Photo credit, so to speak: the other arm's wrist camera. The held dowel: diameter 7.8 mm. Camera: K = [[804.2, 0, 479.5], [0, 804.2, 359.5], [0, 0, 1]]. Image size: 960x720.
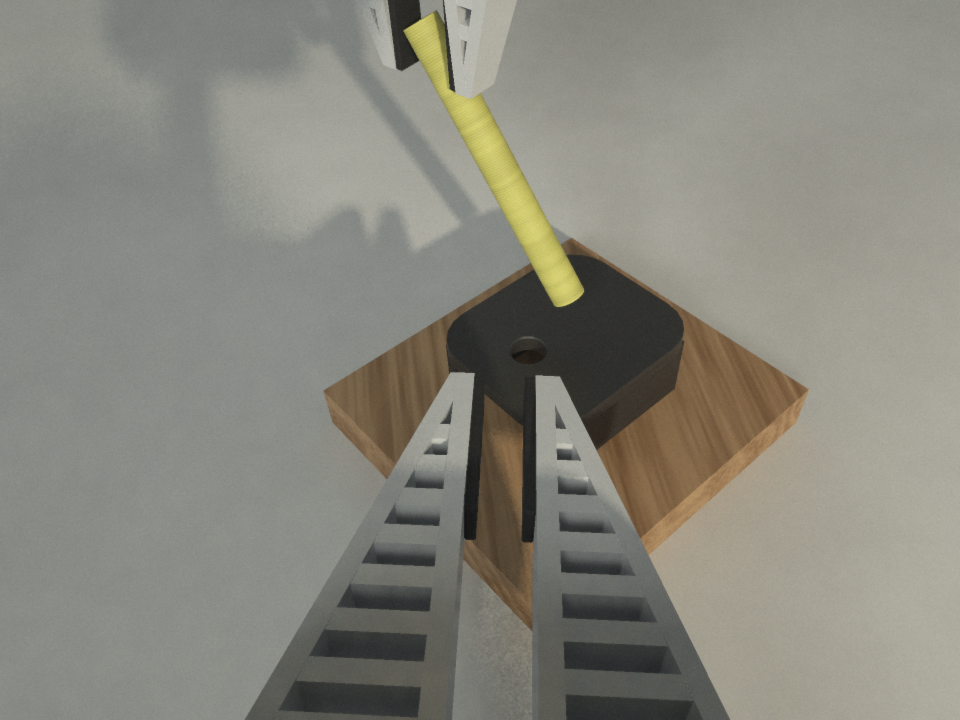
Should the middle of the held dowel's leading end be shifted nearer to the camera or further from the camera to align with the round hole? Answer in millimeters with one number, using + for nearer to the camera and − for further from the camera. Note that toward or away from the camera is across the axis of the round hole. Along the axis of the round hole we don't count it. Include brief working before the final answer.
Lower end at [568, 296], round hole at [528, 350]
Gap along the axis ≈ 12.9 mm
Pushed straight in, it lands at [566, 336]
Its miss has a component of 14.9 px further from the camera
Scale that way ≈ 2.99 px/mm
Offset = 14.9 / 2.99 = 5.0 mm
So: 5.0

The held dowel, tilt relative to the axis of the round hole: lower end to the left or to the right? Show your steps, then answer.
Lower end at [568, 296]
50 mm back along its center line: [462, 99]
If it were straight, that would be at [578, 98]
The difference has a component of 119.4 px to the left
At about 5.1 px/mm, that's 119.4 / 5.1 = 23.4 mm
Its tail end leans asin(23.4 / 50) = 28° that way, so its lower end points to the right
So: Right

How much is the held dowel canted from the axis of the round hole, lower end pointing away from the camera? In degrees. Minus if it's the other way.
-19

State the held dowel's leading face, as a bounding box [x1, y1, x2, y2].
[553, 287, 584, 306]

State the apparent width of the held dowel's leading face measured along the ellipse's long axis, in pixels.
34 px

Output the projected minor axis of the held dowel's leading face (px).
13 px
